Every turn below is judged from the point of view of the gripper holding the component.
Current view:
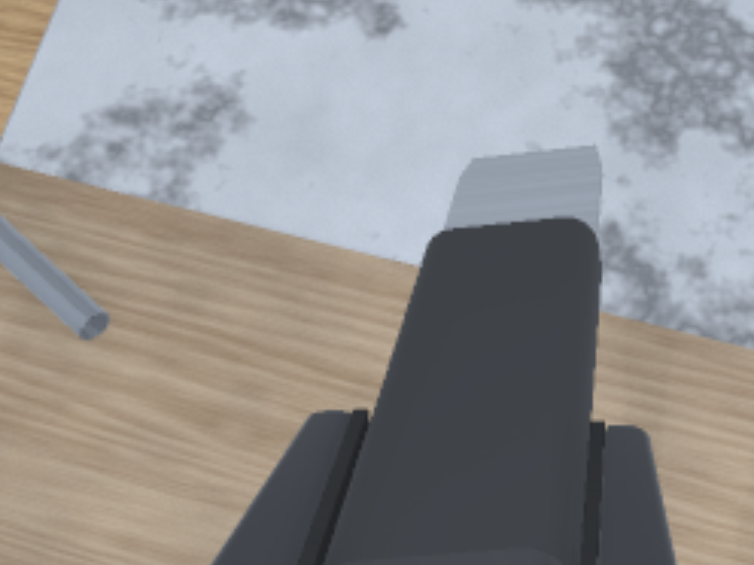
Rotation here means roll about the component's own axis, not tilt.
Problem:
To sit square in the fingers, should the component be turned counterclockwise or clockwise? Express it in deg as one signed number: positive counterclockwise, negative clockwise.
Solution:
-10
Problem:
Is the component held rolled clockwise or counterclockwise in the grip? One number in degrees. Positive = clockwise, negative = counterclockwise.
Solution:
-10
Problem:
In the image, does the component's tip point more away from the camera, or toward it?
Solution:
Away
